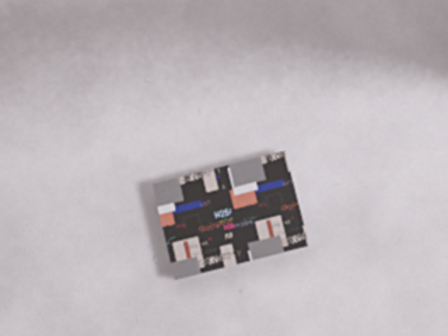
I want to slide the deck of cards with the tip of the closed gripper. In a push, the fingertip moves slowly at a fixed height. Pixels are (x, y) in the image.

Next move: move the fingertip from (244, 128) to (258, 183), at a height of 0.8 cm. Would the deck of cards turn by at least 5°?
Yes.
